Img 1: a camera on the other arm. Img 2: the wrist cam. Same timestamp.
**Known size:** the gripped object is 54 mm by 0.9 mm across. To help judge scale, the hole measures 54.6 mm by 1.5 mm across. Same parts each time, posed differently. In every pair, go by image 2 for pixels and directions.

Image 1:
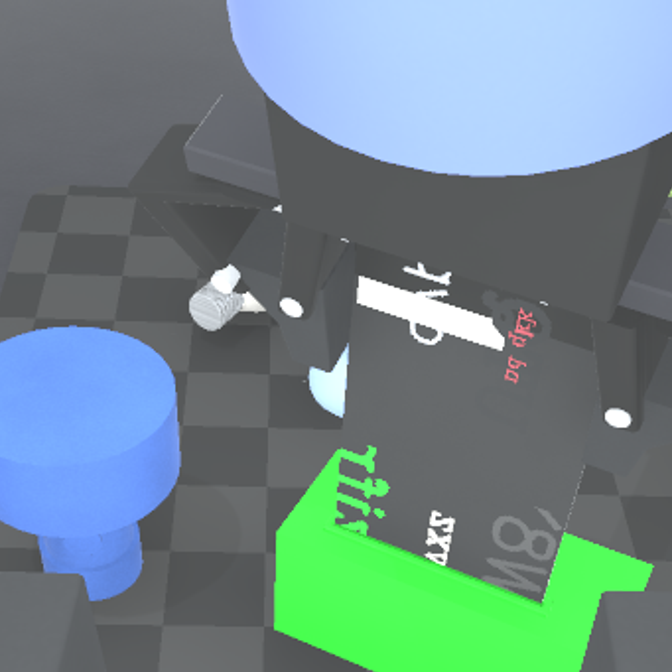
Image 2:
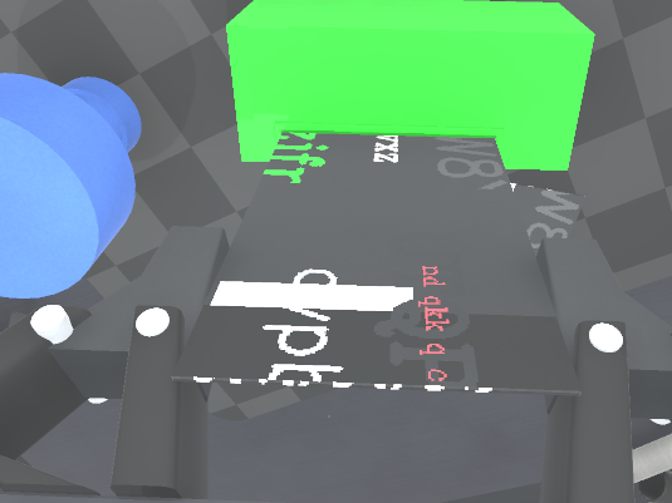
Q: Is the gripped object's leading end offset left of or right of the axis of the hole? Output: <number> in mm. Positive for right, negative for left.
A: 0.0
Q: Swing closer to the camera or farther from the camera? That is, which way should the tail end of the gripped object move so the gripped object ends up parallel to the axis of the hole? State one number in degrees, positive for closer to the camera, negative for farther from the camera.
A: 0

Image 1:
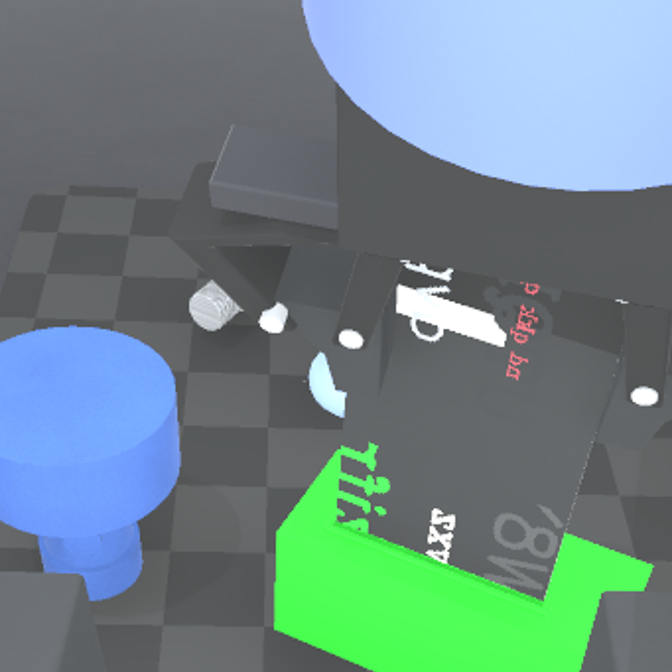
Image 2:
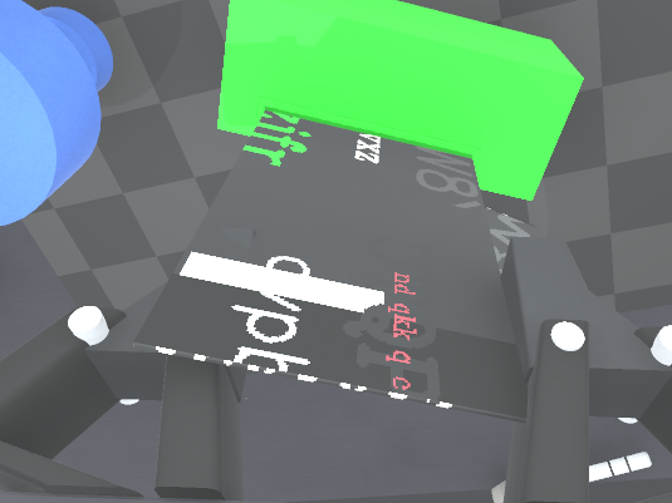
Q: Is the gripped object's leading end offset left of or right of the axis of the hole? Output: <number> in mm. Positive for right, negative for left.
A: 0.2
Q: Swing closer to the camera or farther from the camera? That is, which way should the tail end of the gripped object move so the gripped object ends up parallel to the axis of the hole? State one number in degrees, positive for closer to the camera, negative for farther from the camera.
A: 0

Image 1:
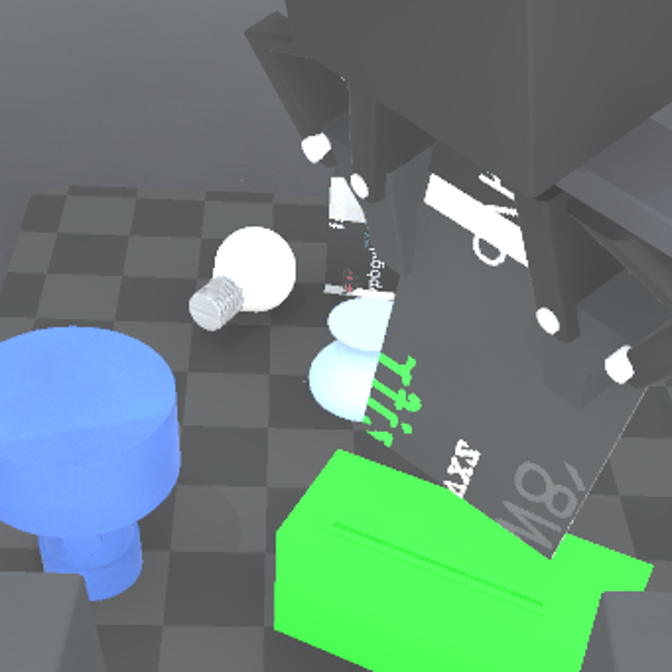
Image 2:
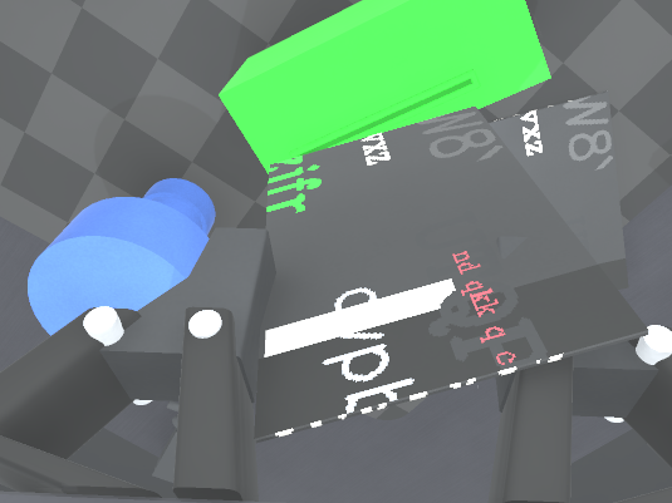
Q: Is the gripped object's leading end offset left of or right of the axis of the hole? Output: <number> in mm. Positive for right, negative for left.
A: -2.1
